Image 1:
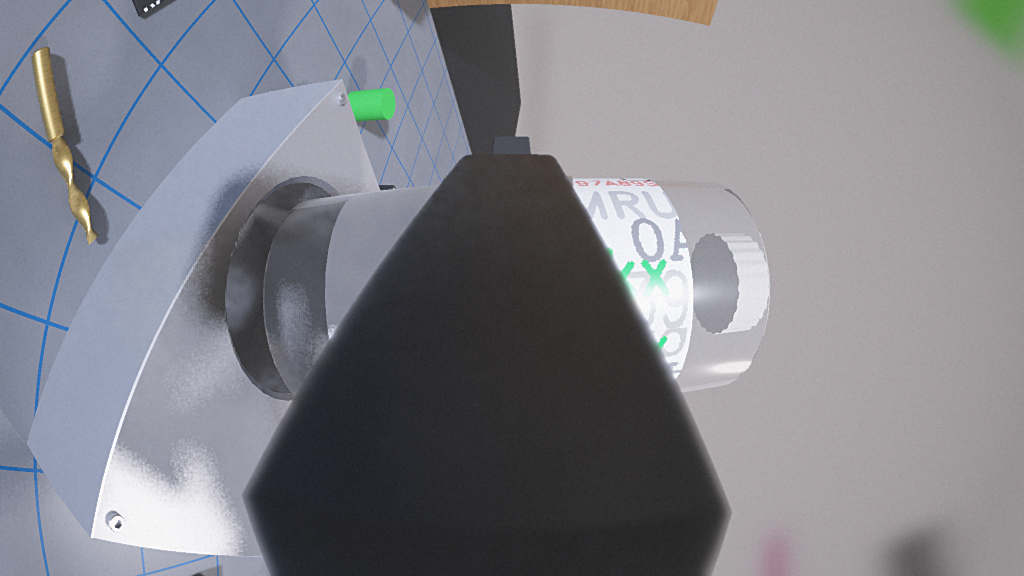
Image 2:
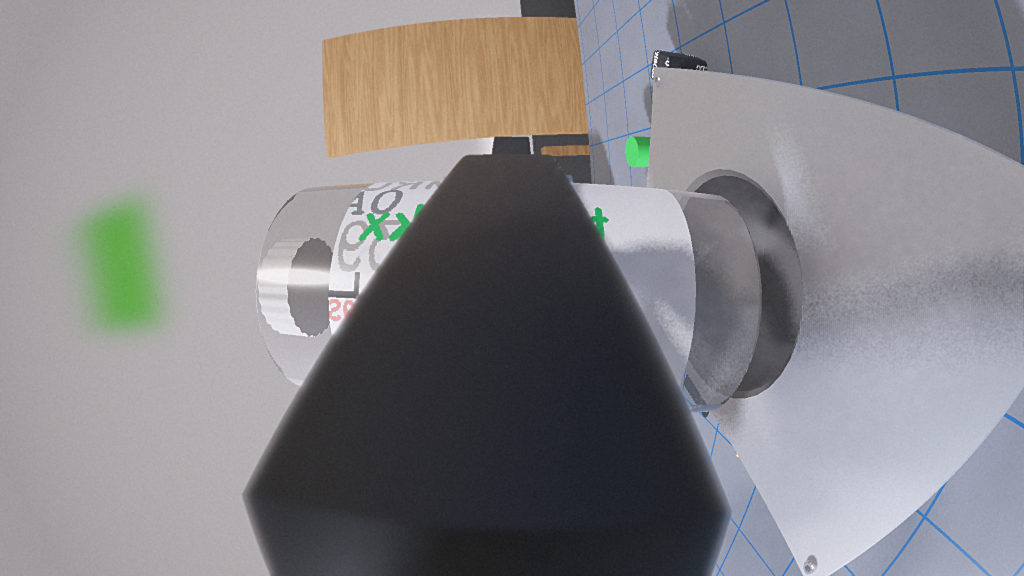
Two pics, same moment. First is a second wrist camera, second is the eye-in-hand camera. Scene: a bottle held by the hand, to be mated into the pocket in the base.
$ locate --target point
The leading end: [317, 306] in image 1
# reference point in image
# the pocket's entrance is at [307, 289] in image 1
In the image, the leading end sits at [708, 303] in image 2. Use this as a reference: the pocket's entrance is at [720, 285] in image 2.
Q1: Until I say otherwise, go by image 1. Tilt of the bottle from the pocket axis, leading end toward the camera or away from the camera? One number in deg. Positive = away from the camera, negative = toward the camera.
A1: -8
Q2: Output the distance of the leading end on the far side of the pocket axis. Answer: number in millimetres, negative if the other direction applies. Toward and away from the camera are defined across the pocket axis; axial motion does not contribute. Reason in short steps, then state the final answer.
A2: Image 1: leading end at [317, 306], pocket at [307, 289]
Image 2: leading end at [708, 303], pocket at [720, 285]
Let g be the gap along the axis, d the offset away from image 1's camera, and s the offset downward in image 1
s ≈ 4.7 mm
In image 1 it looks 4.0 mm out along the axis: 0.8 g + 0.6 d - 0.01 s = 4.0
In image 2 it looks 4.9 mm across the axis (down is positive): -0.99 d + 0.12 s = 4.9
Solving: g = 8.3 mm, d = -4.4 mm
So: -4.4
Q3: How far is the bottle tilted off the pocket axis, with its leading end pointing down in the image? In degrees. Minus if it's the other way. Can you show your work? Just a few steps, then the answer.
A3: Leading end at [317, 306]
50 mm back along its center line: [474, 297]
If it were straight, that would be at [470, 327]
The difference has a component of 30.7 px up in the image
At about 3.55 px/mm, that's 30.7 / 3.55 = 8.6 mm
Its rear end leans asin(8.6 / 50) = 10° that way, so its leading end points down in the image
So: +10
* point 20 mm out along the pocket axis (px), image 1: [357, 296]
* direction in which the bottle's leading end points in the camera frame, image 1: [-1.00, 0.06, -0.03]
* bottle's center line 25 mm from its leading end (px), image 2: [632, 300]
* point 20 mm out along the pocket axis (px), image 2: [669, 292]
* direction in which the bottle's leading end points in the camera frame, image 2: [1.00, 0.04, -0.07]
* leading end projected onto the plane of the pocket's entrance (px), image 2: [729, 299]
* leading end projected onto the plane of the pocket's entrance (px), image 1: [297, 303]
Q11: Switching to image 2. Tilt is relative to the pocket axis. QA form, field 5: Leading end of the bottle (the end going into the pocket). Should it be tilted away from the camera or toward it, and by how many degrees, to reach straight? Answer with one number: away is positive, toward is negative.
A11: 9°
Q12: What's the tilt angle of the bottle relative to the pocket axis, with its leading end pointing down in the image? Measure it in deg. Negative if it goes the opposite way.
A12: +9
